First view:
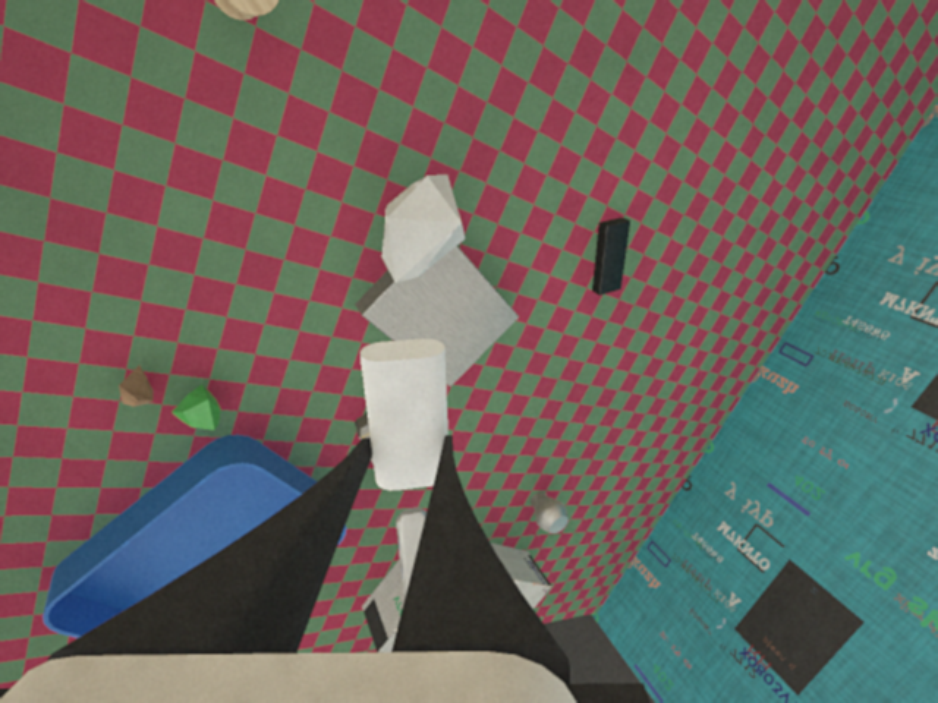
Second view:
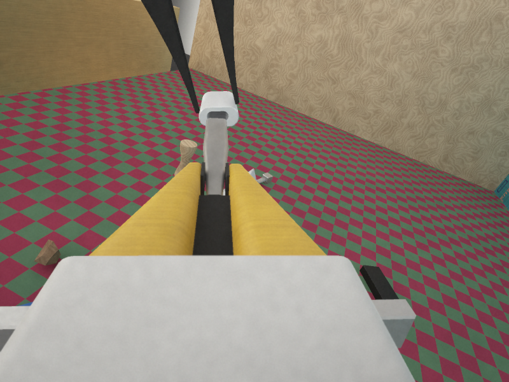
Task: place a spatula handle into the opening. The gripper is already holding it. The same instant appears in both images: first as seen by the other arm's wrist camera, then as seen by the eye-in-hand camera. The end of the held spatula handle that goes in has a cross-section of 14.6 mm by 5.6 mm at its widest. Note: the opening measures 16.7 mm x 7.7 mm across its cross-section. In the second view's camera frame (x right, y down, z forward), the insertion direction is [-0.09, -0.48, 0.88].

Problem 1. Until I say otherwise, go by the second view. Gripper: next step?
Turn the spatula handle 4° counterclockwise, as seen from its rear end. Shift the spatula handle 0.8 mm right and 1.6 mm toward the bottom of the picture. Then push it straight in.
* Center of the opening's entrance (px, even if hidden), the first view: (410, 477)
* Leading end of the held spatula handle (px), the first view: (412, 510)
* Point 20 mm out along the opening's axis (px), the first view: (413, 512)
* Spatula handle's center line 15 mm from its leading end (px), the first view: (414, 535)
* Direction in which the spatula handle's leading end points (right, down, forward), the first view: [-0.01, -0.89, -0.46]
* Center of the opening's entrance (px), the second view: (217, 116)
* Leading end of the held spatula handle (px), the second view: (216, 120)
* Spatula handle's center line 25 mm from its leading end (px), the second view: (216, 131)
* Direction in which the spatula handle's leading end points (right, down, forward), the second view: [-0.09, -0.49, 0.87]
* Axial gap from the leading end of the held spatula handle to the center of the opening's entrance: 17.4 mm
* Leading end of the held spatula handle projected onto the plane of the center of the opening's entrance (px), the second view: (216, 114)
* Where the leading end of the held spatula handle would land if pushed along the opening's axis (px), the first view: (409, 480)
